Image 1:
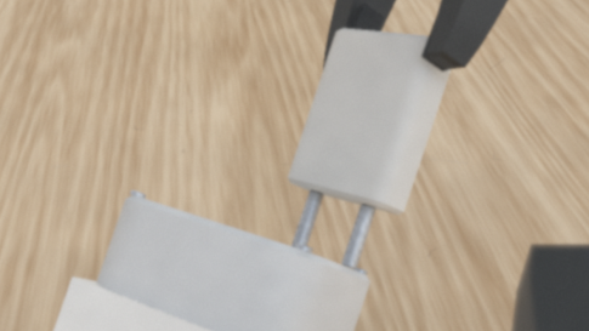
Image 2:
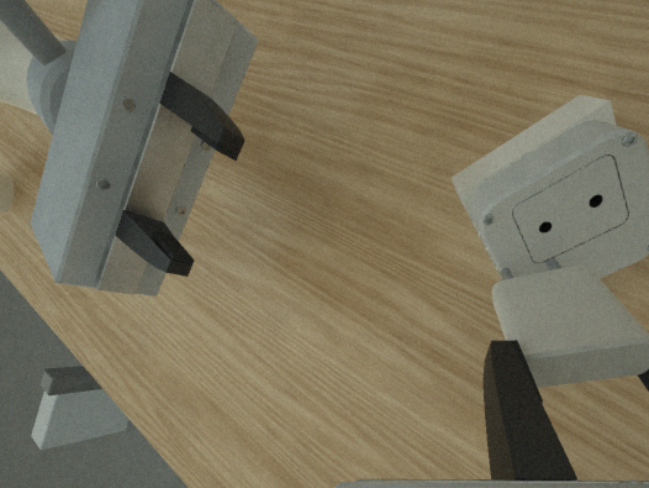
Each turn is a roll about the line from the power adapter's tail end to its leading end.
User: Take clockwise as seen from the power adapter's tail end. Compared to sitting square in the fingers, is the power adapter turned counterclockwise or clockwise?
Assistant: Counterclockwise
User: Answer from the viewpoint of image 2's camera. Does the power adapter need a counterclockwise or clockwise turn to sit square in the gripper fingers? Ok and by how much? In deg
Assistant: Clockwise, 17 deg
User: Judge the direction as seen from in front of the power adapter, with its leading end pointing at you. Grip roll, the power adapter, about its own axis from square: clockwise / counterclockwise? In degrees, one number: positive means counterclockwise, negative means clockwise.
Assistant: -17
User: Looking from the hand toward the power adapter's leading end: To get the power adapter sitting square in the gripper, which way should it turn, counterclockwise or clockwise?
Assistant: Clockwise
